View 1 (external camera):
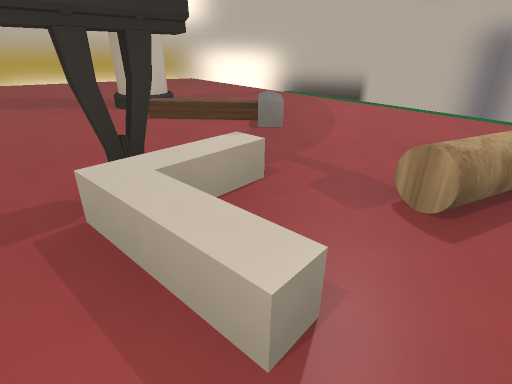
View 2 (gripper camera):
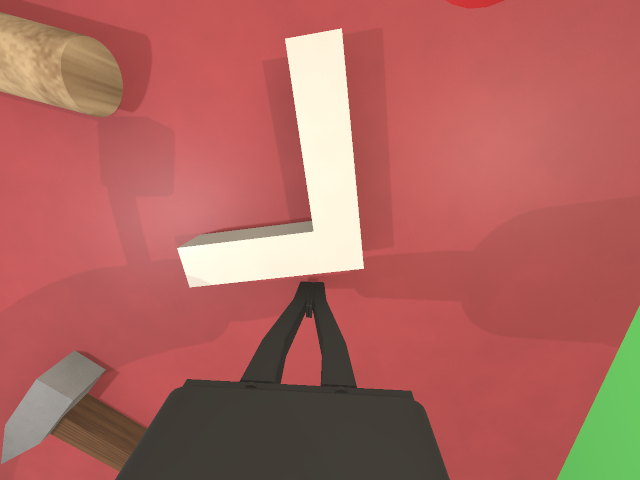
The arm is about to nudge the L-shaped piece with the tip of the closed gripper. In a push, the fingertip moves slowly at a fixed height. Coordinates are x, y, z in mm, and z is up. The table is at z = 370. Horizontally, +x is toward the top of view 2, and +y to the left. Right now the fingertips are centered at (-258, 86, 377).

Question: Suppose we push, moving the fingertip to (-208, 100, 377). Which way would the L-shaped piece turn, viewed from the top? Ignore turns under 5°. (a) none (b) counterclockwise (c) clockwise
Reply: c

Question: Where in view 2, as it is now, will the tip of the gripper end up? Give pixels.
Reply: (289, 218)

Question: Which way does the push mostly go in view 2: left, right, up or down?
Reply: up

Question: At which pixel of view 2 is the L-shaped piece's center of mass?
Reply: (297, 204)

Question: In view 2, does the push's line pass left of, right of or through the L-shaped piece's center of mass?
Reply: Left of it

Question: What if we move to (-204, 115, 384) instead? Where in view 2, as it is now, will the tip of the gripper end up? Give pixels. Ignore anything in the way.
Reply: (264, 214)

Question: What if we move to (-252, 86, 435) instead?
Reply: (303, 333)

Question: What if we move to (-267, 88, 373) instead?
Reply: (309, 295)
